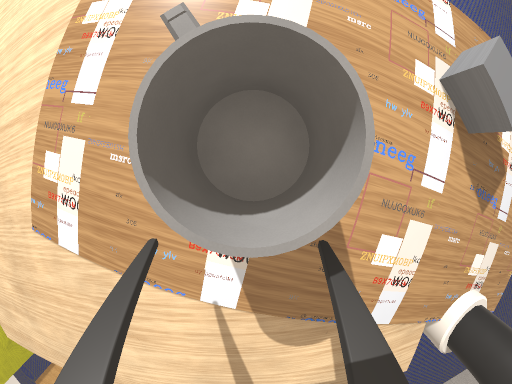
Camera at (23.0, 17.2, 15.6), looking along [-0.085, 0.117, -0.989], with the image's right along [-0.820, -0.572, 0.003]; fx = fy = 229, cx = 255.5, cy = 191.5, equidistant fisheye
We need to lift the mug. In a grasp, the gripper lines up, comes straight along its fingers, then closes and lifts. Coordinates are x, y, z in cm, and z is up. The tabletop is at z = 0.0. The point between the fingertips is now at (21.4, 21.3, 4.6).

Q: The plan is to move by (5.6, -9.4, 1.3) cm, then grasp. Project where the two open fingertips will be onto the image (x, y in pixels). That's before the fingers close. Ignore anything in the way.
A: (163, 31) and (339, 29)

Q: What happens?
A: It's held firmly, and lifts cleanly.

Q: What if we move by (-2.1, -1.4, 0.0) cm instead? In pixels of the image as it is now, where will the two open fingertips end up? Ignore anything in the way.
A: (201, 244) and (360, 241)

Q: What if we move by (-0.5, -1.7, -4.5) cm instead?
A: (200, 205) and (321, 205)
